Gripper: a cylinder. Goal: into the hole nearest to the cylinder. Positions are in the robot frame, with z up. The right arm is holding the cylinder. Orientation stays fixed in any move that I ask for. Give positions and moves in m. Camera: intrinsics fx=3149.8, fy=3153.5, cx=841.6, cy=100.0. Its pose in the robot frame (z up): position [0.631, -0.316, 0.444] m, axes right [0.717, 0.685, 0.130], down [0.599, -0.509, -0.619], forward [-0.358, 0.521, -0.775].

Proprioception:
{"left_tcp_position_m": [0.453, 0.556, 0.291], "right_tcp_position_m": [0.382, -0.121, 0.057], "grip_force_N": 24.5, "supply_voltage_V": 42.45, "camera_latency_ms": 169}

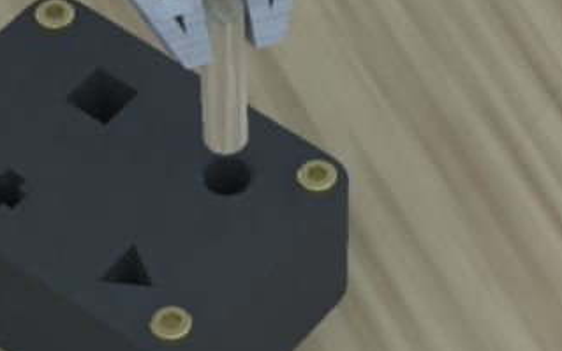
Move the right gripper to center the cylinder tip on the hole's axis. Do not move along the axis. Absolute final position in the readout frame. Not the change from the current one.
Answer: [0.382, -0.121, 0.057]
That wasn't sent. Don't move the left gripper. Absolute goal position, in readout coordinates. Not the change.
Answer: [0.453, 0.556, 0.291]
